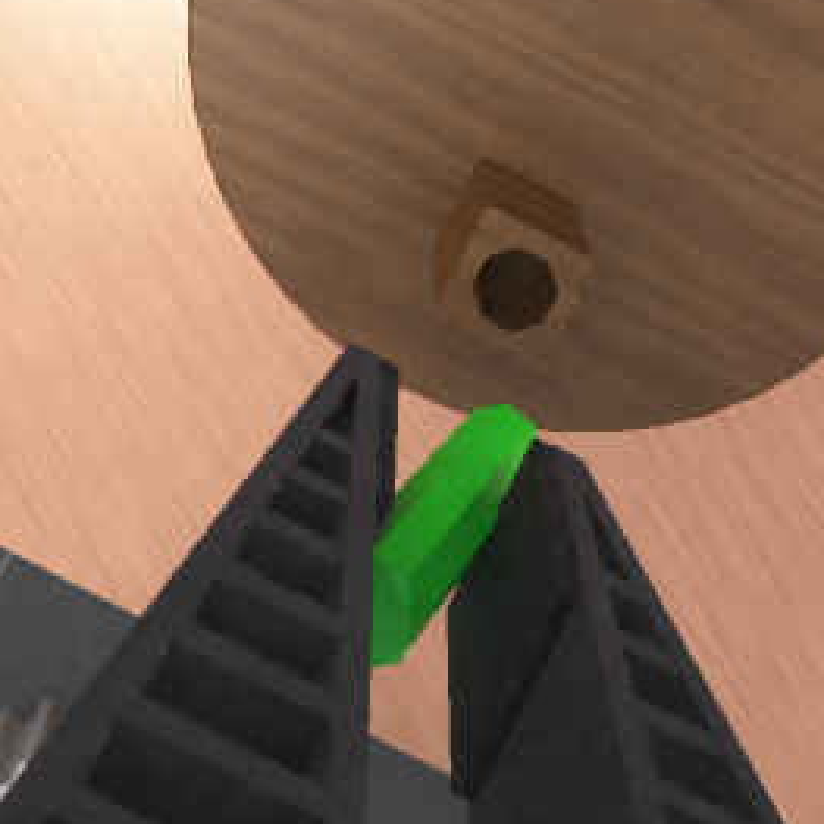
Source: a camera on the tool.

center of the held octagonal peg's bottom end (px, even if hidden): [502, 446]
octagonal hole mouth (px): [515, 289]
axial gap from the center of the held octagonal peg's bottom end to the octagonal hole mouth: 23.8 mm
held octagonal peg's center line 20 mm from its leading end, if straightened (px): [515, 562]
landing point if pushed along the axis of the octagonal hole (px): [491, 344]
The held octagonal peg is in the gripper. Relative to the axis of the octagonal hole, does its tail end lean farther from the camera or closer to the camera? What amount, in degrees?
8° closer
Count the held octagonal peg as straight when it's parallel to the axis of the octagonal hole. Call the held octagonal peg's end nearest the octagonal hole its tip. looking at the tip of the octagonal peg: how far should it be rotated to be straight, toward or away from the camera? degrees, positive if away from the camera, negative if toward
-8°
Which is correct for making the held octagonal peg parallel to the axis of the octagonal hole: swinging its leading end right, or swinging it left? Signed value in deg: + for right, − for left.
-20
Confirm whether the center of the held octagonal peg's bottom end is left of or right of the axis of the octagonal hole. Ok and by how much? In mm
3.6 mm left
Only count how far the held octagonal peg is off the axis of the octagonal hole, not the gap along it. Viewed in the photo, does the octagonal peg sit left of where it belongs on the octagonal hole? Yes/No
Yes
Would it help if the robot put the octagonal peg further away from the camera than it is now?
No
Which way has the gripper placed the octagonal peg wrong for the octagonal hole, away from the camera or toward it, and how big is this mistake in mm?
Away from the camera, 5.9 mm.
